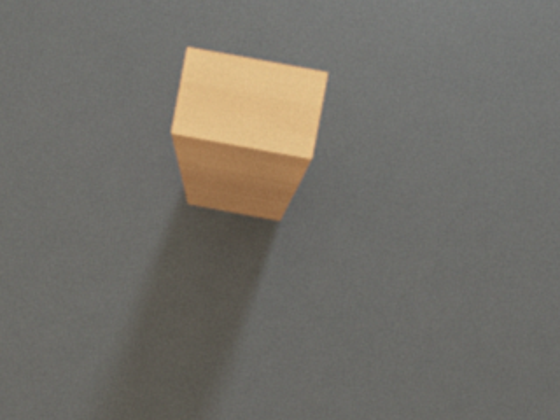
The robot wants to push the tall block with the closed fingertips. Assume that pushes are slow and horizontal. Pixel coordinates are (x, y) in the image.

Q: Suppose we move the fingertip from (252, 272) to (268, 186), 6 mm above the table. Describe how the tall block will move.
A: It slides, and turns counterclockwise by about 30° (seen from above).
